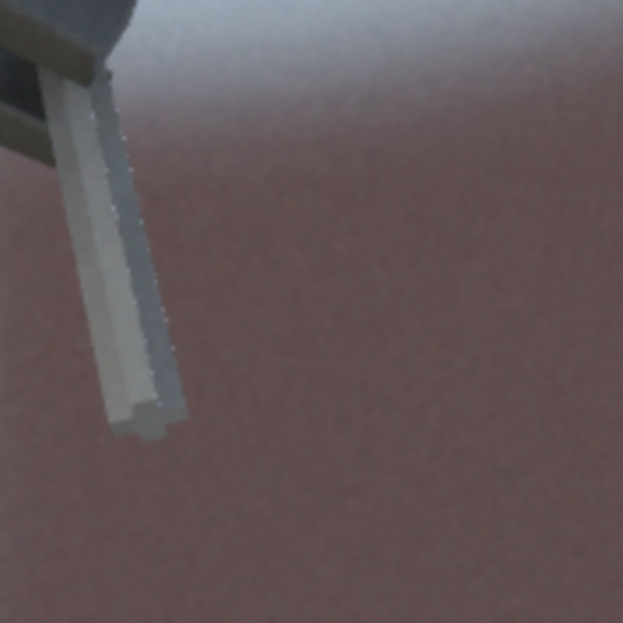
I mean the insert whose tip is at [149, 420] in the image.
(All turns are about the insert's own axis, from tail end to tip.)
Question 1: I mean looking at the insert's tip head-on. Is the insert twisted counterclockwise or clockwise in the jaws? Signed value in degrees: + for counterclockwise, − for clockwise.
23

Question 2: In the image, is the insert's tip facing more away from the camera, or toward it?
Toward

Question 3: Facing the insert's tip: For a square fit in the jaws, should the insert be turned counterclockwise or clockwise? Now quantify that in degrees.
23 deg clockwise
